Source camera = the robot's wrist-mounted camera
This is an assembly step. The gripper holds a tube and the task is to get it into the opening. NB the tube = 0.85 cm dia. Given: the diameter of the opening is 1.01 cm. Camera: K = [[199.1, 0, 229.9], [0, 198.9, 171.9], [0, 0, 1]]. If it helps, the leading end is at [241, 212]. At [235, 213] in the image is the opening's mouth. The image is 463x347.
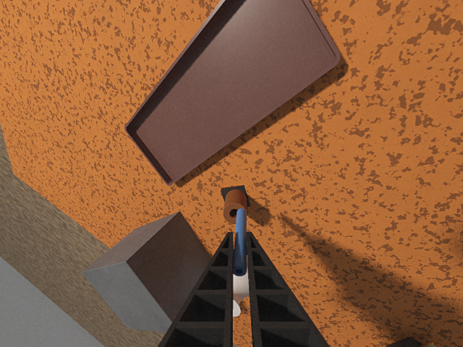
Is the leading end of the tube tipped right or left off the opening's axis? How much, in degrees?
1.3° right

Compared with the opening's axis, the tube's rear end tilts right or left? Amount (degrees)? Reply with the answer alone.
1.3° left

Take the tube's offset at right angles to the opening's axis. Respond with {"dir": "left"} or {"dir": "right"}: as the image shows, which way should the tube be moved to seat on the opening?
{"dir": "left"}

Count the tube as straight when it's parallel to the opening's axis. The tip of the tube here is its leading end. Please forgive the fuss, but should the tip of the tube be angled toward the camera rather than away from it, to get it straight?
No

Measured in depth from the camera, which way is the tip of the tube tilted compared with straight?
Toward the camera

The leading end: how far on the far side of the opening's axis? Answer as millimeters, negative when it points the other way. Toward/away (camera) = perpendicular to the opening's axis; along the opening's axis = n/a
-13

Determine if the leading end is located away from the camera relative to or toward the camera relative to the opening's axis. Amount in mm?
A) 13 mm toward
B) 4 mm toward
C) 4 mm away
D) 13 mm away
A

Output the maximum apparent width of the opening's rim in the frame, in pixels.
10

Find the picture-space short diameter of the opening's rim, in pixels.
9

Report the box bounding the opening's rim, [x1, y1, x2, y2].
[229, 209, 240, 218]

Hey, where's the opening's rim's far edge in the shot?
[234, 218]

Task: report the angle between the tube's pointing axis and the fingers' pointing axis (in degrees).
4.5

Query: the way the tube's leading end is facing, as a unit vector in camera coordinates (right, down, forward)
[0.08, -0.34, 0.94]

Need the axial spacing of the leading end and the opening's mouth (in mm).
19

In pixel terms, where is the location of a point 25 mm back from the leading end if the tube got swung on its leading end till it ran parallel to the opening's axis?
[241, 229]

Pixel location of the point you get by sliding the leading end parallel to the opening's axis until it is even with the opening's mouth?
[241, 202]

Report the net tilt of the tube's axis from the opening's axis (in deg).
2.1
